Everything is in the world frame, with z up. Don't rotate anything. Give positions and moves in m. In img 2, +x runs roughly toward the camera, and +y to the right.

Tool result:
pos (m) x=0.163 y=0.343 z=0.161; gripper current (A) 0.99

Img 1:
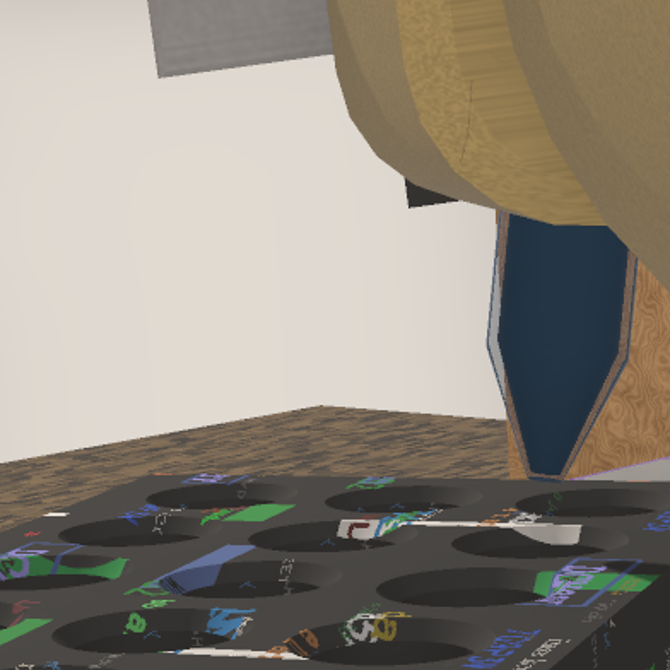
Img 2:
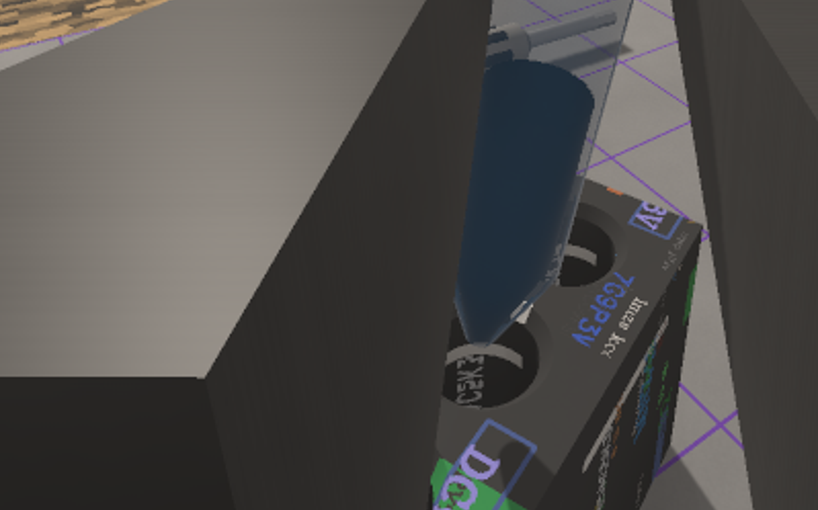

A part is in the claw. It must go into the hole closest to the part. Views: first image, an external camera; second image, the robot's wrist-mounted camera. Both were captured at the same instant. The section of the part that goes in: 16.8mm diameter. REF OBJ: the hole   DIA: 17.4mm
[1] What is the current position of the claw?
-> x=0.163 y=0.343 z=0.161
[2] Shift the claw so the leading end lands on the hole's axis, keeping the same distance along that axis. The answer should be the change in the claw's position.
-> x=-0.006 y=0.000 z=0.000
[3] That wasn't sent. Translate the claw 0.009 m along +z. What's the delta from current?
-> x=0.000 y=0.000 z=0.009
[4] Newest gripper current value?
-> 0.99 A
